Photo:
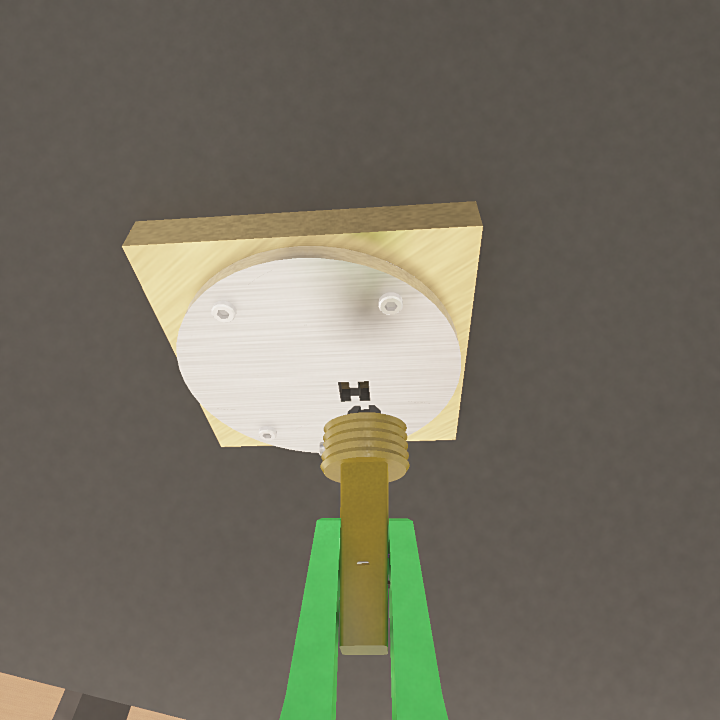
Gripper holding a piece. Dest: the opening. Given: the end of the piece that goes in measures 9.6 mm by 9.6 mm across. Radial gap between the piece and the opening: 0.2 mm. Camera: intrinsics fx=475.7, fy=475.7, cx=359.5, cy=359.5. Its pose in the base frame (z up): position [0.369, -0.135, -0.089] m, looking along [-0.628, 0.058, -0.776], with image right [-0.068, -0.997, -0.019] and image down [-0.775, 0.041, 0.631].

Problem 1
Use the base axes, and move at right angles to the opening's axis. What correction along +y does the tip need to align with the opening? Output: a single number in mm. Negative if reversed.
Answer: 4.5

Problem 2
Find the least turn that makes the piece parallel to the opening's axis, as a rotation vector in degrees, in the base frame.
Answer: [0, 0, 0]

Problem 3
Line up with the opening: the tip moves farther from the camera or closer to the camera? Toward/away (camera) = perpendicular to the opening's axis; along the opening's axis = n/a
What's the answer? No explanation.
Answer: Farther

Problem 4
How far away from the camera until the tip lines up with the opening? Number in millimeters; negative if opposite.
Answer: 12.7

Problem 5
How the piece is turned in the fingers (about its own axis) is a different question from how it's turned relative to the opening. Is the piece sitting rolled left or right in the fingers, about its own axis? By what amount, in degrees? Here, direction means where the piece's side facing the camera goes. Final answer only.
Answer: Left, 4°

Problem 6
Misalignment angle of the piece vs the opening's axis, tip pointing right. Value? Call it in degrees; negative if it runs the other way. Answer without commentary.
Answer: 0

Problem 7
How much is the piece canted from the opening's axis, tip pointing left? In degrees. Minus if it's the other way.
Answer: 0

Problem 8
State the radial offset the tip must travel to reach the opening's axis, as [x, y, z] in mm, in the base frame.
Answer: [-12.3, 4.5, -1.5]

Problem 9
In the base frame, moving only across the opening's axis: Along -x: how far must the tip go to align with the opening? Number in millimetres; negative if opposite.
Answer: 12.3

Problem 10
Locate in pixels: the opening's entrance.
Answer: x=354, y=391

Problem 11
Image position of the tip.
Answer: x=365, y=411

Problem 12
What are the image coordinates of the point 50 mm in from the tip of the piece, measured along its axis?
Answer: x=364, y=588

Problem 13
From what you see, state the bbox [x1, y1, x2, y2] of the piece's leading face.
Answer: [354, 404, 375, 418]

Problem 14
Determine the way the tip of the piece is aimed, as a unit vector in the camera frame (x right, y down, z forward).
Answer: [0.01, -0.72, 0.70]

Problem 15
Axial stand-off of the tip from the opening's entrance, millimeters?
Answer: 18.4 mm

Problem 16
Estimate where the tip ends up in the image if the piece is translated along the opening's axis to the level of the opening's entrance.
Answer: x=365, y=366
